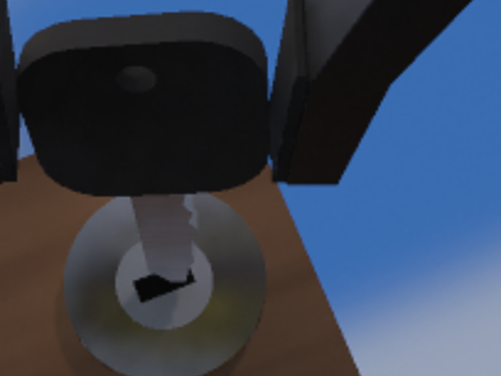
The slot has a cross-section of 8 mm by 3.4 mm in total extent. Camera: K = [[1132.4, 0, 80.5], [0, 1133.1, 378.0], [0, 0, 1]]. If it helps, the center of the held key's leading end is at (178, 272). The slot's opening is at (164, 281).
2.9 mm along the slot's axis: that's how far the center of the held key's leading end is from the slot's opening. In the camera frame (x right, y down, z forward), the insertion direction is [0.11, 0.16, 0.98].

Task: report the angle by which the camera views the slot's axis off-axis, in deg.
14 deg
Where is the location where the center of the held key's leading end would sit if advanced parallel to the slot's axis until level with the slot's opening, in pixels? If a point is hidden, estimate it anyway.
(179, 277)
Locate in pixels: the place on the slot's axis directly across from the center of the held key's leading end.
(163, 276)
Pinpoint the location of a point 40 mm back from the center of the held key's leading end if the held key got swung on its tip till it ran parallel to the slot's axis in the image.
(167, 169)
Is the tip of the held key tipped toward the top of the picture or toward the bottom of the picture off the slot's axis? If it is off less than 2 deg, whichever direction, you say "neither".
Down
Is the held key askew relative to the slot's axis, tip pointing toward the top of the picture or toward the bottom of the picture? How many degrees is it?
Down, 15 deg
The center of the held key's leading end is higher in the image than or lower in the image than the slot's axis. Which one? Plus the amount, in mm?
Higher, 1 mm
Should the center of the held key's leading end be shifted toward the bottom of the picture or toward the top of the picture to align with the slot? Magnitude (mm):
Down, 1 mm
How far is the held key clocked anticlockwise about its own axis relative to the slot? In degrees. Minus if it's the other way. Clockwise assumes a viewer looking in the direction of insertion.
-22
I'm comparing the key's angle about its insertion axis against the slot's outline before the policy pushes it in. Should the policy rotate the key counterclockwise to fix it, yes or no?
Yes.
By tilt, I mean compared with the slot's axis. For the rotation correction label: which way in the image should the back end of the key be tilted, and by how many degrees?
Right, 4°
